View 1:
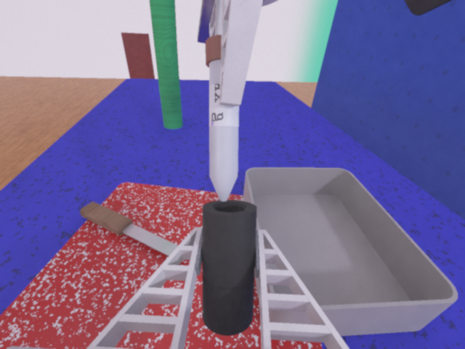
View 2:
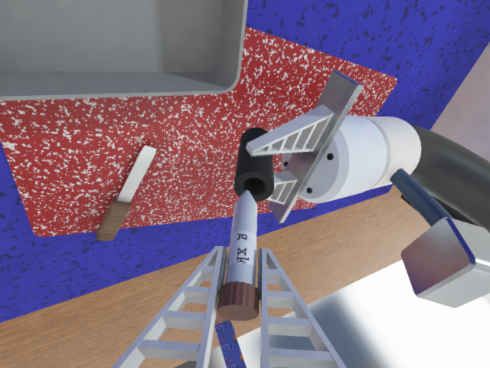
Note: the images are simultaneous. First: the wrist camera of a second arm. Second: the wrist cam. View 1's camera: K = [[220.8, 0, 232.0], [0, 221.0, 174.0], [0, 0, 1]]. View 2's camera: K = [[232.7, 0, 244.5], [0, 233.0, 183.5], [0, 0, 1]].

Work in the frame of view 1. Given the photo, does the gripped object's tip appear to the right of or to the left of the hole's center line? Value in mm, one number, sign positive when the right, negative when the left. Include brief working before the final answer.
Leading end at (223, 200), hole at (229, 206)
Gap along the axis ≈ 2.0 mm
Pushed straight in, it lands at (223, 204)
Its miss has a component of 6.4 px to the left
Scale that way ≈ 2.1 px/mm
Offset = 6.4 / 2.1 = 3.0 mm
Answer: -3.0

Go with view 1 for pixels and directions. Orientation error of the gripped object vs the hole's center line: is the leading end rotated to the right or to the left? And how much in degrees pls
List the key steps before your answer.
Leading end at (223, 200)
30 mm back along its center line: (223, 137)
If it were straight, that would be at (224, 137)
The difference has a component of 0.4 px to the left
At about 2.16 px/mm, that's 0.4 / 2.16 = 0.2 mm
Its back end leans asin(0.2 / 30) = 0° that way
Answer: 0°

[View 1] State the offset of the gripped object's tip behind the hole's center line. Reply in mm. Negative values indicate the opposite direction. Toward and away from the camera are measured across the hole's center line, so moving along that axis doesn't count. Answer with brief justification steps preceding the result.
View 1: leading end at (223, 200), hole at (229, 206)
View 2: leading end at (246, 192), hole at (254, 187)
Let g be the gap along the axis, d the offset away from view 1's camera, and s the offset to the right in view 1
s ≈ -3.0 mm
In view 1 it looks 3.0 mm out along the axis: 0.96 g + 0.28 d = 3.0
In view 2 it looks -4.3 mm across the axis (right is positive): -0.98 d + 0.18 s = -4.3
Solving: g = 2.0 mm, d = 3.8 mm
Answer: +3.8

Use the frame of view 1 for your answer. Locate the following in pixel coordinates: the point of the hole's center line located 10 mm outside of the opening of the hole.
(230, 185)

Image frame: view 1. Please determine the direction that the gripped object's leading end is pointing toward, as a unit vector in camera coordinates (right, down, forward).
[-0.01, 0.99, 0.14]

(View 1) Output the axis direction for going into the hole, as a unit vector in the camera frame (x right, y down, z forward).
[-0.02, 0.99, 0.14]

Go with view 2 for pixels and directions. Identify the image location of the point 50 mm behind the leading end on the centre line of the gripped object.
(241, 265)

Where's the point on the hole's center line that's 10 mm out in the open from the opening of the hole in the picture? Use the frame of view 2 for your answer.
(253, 198)

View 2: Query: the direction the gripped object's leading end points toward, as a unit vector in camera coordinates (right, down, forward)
[0.06, -0.66, 0.75]

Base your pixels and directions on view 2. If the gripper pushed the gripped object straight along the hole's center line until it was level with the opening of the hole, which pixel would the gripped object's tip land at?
(247, 190)
